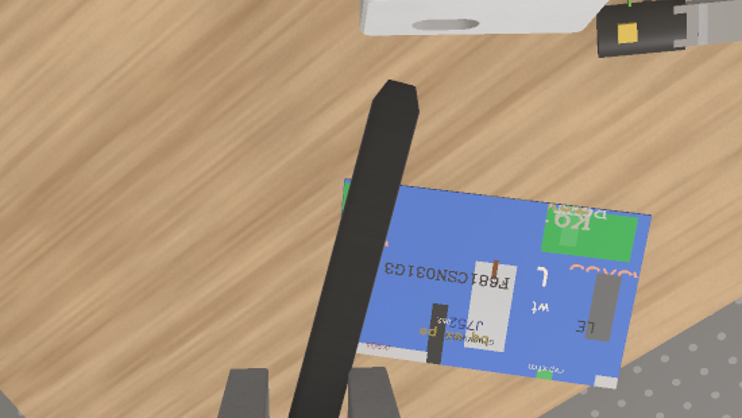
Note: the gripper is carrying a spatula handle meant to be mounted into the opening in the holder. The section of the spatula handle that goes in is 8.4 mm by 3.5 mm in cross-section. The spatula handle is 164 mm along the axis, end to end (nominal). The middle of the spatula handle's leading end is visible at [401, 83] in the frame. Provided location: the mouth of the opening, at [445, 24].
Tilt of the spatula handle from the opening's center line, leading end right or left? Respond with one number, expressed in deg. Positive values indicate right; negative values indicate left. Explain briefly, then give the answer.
Leading end at [401, 83]
50 mm back along its center line: [327, 365]
If it were straight, that would be at [405, 374]
The difference has a component of 77.7 px left
At about 5.85 px/mm, that's 77.7 / 5.85 = 13.3 mm
Its rear end leans asin(13.3 / 50) = 15° that way, so its leading end points right
Final answer: +15
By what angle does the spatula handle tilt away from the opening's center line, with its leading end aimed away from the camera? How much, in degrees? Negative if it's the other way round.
+2
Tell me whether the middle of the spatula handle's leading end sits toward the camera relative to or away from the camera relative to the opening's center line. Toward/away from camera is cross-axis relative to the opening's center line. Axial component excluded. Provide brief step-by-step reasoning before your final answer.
Leading end at [401, 83], opening at [445, 24]
Gap along the axis ≈ 9.4 mm
Pushed straight in, it lands at [401, 29]
Its miss has a component of 3.1 px away from the camera
Scale that way ≈ 1.6 px/mm
Offset = 3.1 / 1.6 = 1.9 mm
Final answer: away
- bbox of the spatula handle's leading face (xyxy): [387, 79, 416, 88]
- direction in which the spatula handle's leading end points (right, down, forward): [0.26, -0.97, 0.03]
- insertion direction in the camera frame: [-0.01, -1.00, 0.02]
